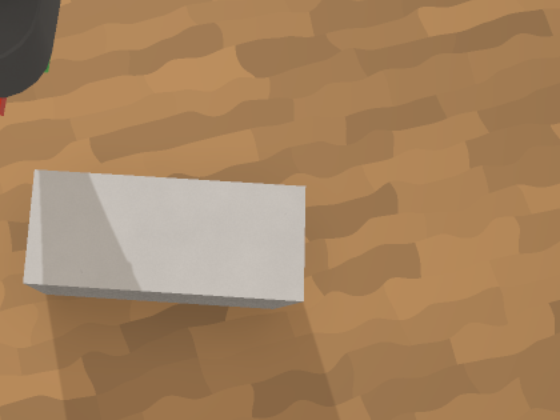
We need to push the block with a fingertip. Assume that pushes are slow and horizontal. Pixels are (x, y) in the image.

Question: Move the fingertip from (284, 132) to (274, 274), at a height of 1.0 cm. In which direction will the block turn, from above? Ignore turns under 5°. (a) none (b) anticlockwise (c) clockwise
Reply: c
